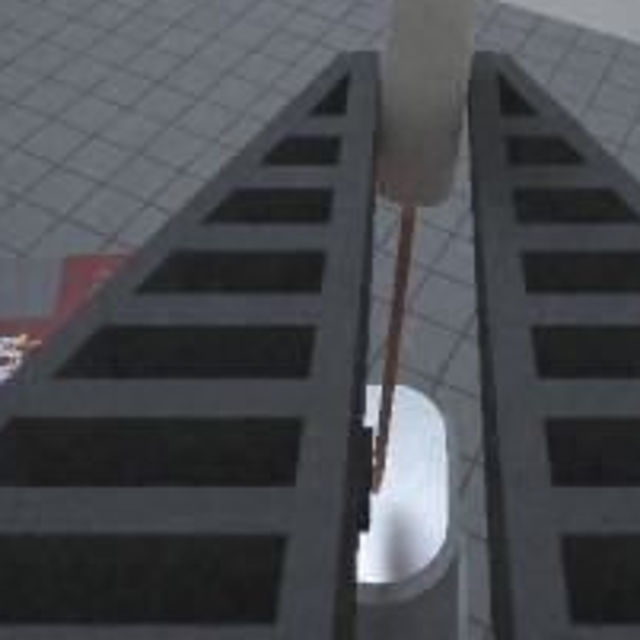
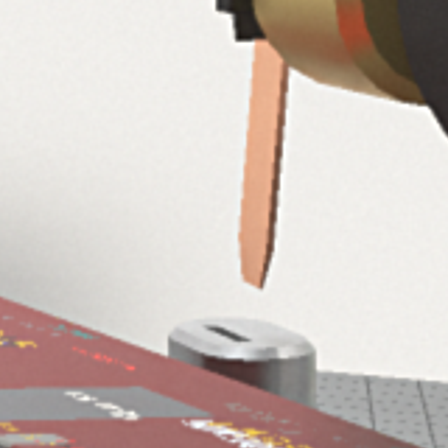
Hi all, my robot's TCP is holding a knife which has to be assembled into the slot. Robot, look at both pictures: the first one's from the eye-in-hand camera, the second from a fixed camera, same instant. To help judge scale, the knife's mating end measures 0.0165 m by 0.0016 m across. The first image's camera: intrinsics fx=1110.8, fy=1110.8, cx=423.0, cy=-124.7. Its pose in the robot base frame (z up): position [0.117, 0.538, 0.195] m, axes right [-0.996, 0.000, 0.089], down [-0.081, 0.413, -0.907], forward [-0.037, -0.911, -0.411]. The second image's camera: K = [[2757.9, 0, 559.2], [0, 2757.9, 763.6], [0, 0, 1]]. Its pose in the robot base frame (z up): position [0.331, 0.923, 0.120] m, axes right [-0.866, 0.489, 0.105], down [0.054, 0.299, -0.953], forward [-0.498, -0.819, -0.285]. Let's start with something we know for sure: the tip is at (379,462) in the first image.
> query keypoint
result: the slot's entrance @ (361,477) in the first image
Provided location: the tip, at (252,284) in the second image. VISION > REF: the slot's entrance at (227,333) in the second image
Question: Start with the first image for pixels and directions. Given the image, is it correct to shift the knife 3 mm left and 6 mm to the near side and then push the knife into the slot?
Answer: Not yet. That move goes the wrong way. Tilt the knife's back end 6 deg left, pivoting on its tip. Turn it 4 deg counterclockwise, as seen from its back end. Shift the knife 3 mm left and 6 mm to the far side. Then guide it straight in.
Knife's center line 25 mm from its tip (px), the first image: (394,337)
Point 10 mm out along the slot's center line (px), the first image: (360,431)
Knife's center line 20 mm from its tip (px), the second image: (261,181)
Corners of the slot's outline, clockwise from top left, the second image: (201,326), (217,325), (253,341), (237,342)
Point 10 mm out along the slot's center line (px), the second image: (226,283)
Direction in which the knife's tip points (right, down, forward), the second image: [-0.12, 0.95, 0.29]
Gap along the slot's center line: 10 mm
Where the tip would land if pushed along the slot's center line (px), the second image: (253,337)
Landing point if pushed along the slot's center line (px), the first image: (380,509)
